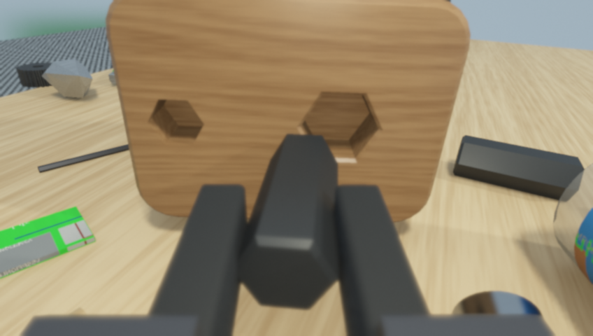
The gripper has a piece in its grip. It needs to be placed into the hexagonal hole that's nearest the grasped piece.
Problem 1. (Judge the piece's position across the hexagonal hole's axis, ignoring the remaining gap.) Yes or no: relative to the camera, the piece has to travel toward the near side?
Yes
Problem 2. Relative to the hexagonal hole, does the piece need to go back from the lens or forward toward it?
Forward toward the lens, 7 mm.
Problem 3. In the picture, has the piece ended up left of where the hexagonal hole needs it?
Yes
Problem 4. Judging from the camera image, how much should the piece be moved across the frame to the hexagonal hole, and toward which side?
13 mm toward the right
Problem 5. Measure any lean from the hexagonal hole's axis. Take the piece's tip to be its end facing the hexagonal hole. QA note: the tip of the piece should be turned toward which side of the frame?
Left
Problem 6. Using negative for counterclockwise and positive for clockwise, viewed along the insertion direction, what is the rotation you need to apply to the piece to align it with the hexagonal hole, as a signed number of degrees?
+2°
